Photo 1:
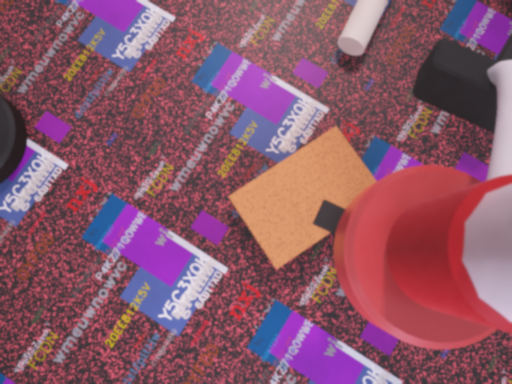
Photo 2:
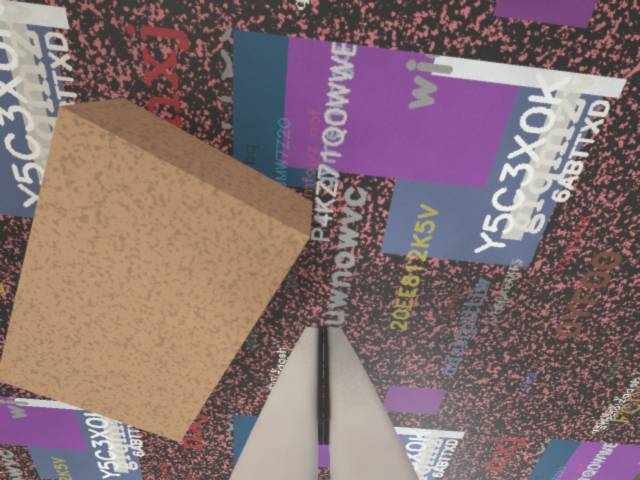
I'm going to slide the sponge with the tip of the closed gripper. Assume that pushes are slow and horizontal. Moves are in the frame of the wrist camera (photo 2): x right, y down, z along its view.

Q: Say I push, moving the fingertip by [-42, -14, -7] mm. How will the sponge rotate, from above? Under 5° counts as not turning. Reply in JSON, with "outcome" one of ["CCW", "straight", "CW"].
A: {"outcome": "straight"}

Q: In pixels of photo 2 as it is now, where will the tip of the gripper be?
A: [203, 301]
